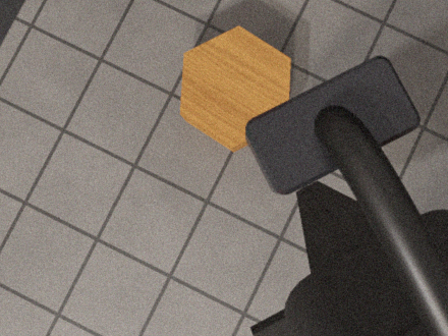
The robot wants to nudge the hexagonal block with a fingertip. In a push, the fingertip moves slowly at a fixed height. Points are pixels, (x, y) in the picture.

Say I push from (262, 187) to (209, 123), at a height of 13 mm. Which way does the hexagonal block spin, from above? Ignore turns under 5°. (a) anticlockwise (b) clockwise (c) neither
b
